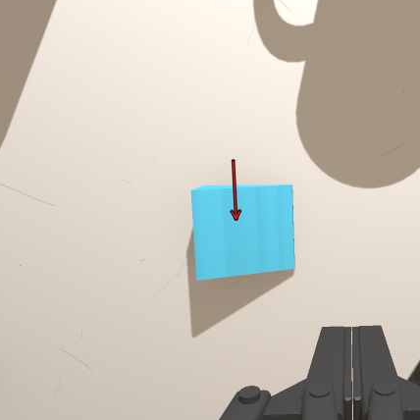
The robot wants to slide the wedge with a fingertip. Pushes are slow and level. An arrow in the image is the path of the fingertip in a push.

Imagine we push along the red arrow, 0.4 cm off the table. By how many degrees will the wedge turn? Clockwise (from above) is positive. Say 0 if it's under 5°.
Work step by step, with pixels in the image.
The push goes from (233, 160) to (236, 218).
In the image, it goes mostly down.
The center of mass is at (235, 230).
The push's line passes through the center of mass.
Pushing down, through the center of mass, slides it with almost no turn.
Answer: 0
